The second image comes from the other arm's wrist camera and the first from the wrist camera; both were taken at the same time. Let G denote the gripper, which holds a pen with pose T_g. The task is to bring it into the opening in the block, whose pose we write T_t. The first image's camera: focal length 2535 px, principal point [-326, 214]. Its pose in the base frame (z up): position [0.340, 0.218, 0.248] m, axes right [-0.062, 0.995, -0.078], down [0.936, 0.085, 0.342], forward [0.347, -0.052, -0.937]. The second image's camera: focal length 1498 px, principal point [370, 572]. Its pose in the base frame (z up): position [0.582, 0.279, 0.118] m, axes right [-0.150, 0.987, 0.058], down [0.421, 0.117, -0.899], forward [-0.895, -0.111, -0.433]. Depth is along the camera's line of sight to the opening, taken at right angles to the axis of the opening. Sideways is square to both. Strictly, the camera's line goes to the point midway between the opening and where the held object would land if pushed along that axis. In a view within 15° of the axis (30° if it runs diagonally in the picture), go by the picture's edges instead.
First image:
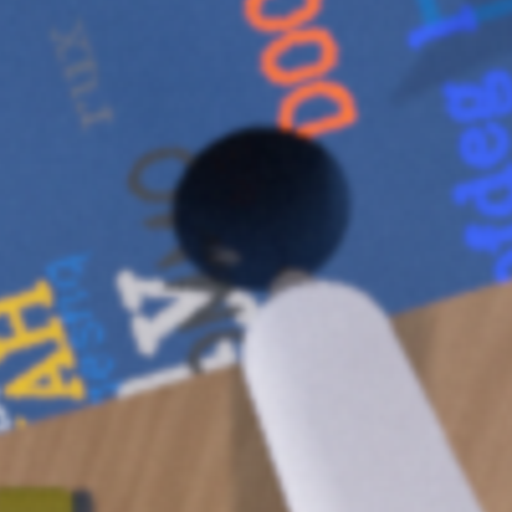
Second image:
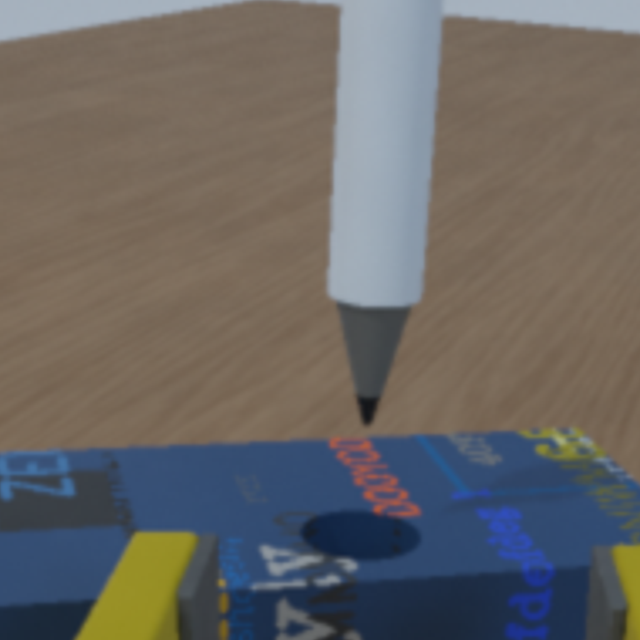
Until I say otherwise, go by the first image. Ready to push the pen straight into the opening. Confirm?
Yes. It's lined up and straight, so push it straight in.
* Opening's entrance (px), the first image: [261, 209]
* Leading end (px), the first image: [285, 271]
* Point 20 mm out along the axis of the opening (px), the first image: [296, 296]
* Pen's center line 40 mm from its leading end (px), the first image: [376, 494]
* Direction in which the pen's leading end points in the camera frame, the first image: [0.08, -0.34, 0.94]
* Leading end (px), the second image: [366, 424]
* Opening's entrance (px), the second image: [360, 534]
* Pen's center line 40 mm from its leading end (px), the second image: [387, 81]
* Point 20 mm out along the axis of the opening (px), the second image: [369, 382]
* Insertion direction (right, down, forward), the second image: [-0.06, 0.90, 0.43]
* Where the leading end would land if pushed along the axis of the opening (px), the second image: [360, 534]
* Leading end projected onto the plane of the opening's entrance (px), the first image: [260, 209]
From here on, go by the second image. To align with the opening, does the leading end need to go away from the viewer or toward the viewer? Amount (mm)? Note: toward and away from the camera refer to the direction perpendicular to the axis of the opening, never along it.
0 mm
